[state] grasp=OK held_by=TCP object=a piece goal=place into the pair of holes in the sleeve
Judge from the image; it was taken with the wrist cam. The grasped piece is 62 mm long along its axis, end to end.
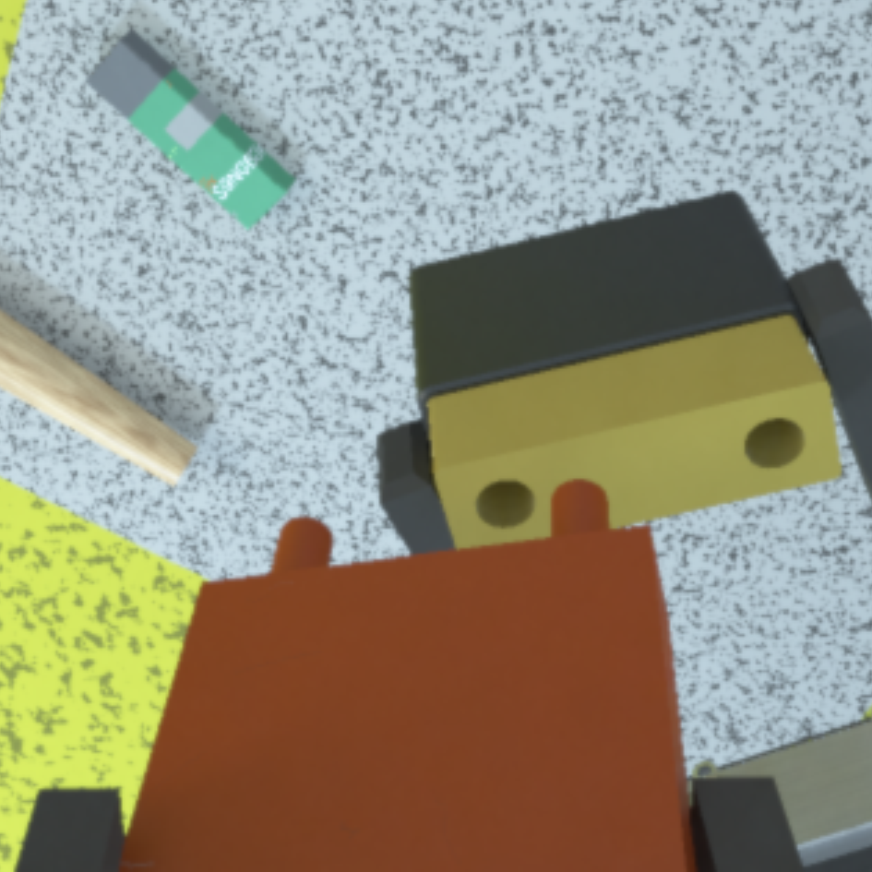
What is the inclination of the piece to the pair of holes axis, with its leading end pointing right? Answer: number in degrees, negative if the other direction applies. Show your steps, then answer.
Leading end at (441, 517)
30 mm back along its center line: (424, 696)
If it were straight, that would be at (456, 696)
The difference has a component of 31.3 px left
At about 9.25 px/mm, that's 31.3 / 9.25 = 3.4 mm
Its back end leans asin(3.4 / 30) = 7° that way, so its leading end points right
=> +7
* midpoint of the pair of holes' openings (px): (639, 474)
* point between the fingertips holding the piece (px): (407, 827)
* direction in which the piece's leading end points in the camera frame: [0.08, -0.46, 0.89]
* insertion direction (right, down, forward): [-0.03, -0.46, 0.89]
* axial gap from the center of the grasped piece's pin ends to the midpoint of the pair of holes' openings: 4.3 mm
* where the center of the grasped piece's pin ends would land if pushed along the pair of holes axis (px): (439, 495)
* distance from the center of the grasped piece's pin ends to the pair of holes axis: 25.8 mm
